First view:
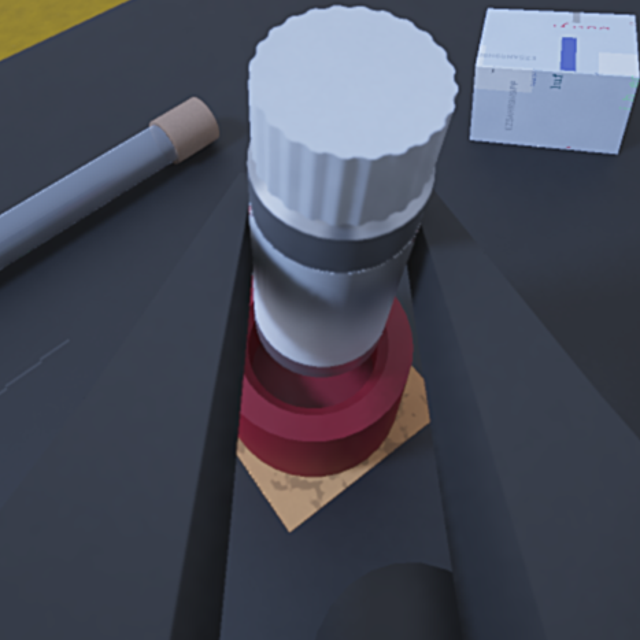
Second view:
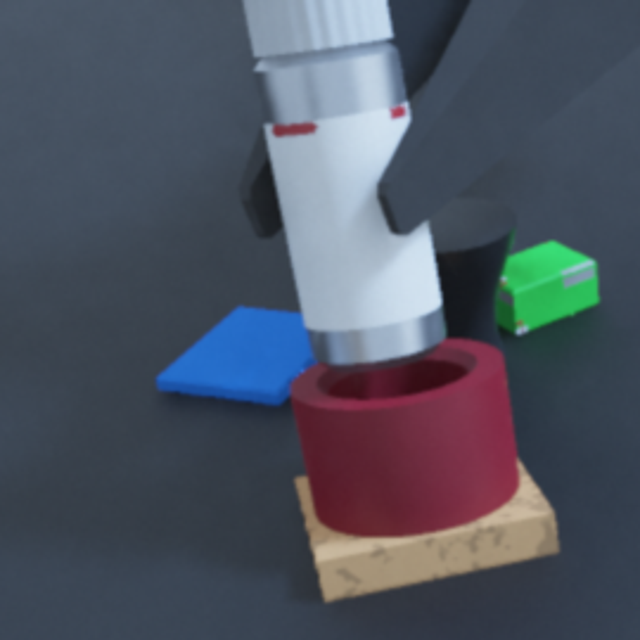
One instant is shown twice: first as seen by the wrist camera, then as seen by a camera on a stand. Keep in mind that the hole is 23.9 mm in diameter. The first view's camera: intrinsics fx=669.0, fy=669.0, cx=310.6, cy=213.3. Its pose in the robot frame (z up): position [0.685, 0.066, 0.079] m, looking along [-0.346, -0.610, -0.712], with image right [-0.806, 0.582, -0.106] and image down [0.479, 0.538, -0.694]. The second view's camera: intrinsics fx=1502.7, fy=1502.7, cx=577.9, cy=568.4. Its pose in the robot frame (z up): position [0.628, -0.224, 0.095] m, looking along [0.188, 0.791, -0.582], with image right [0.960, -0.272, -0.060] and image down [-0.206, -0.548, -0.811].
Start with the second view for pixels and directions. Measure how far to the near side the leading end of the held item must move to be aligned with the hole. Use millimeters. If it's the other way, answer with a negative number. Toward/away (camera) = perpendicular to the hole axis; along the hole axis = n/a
-1

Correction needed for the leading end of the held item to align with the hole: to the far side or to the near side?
Far side

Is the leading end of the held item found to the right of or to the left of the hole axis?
Left

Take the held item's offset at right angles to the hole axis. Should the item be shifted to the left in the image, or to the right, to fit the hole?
It should be shifted to the right.

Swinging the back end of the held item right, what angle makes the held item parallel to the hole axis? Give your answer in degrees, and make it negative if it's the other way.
1

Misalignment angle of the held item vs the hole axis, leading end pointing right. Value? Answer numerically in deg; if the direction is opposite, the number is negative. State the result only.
1

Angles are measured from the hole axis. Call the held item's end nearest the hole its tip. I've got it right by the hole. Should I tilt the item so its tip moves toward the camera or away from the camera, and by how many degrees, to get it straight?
Tip away from the camera, 4°

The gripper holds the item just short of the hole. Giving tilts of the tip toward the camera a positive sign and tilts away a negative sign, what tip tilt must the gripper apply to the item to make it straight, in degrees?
-4°
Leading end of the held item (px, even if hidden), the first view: [319, 320]
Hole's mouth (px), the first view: [312, 340]
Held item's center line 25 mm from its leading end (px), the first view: [328, 251]
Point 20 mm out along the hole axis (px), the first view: [313, 286]
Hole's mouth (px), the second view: [397, 371]
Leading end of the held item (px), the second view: [381, 356]
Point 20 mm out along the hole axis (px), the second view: [377, 255]
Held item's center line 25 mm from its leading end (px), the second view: [353, 205]
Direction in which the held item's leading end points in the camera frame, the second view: [0.13, 0.92, 0.37]
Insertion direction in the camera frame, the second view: [0.11, 0.90, 0.43]
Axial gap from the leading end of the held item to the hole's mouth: 3 mm
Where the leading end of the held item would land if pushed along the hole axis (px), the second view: [384, 376]
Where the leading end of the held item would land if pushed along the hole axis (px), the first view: [318, 328]

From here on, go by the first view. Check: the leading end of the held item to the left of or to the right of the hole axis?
Right

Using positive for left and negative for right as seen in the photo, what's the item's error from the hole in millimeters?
-1 mm

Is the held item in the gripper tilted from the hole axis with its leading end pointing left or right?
Left
